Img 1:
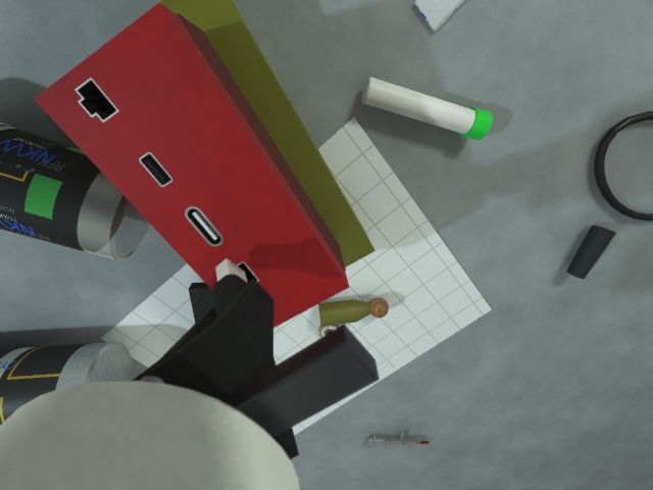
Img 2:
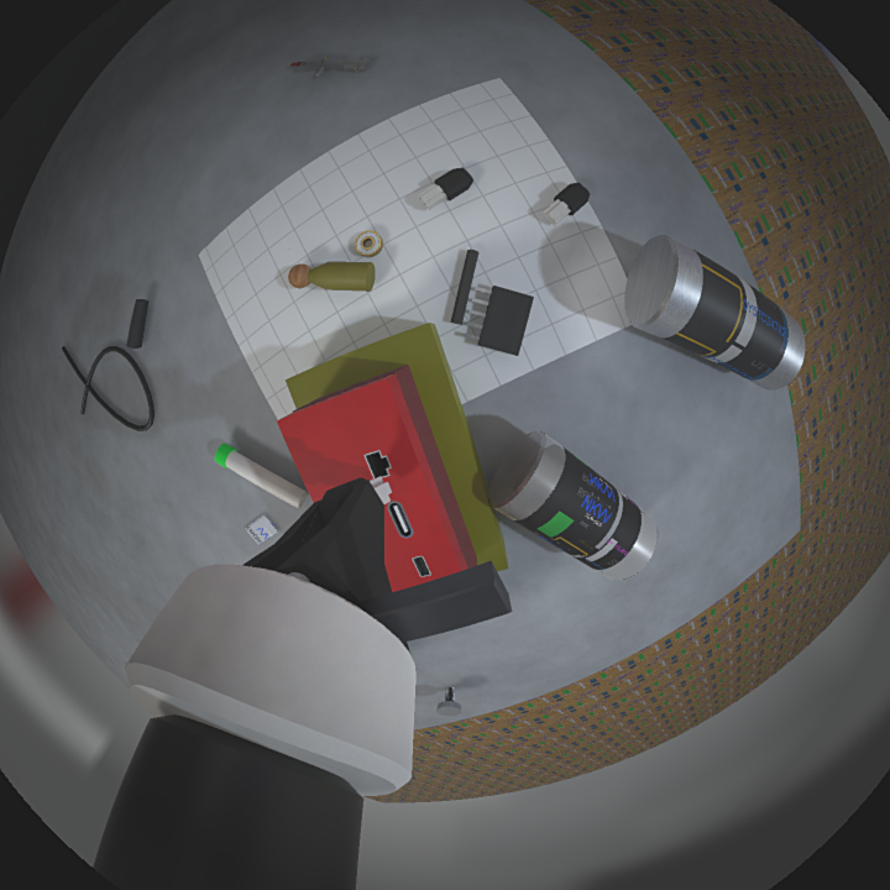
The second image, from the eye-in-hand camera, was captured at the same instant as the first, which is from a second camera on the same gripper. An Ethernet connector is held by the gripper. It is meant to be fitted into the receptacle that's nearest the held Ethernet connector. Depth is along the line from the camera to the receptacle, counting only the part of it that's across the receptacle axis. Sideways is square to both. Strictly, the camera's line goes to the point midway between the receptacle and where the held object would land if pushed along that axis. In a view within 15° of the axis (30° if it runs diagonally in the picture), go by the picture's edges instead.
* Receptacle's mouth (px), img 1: (244, 274)
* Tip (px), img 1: (230, 269)
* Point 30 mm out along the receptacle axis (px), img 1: (233, 311)
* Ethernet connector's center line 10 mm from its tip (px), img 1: (233, 282)
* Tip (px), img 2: (380, 490)
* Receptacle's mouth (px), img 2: (376, 465)
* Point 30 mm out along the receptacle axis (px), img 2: (358, 495)
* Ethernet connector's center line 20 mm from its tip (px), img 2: (356, 502)
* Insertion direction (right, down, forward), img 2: [0.06, -0.32, 0.95]
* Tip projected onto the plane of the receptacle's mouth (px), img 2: (384, 482)
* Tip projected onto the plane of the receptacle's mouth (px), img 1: (233, 261)

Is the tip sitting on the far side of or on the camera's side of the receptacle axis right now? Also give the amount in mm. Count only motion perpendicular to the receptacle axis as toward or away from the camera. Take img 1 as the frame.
5.6 mm to the camera's side

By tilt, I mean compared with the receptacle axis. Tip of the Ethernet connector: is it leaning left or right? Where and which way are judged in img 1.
Left.
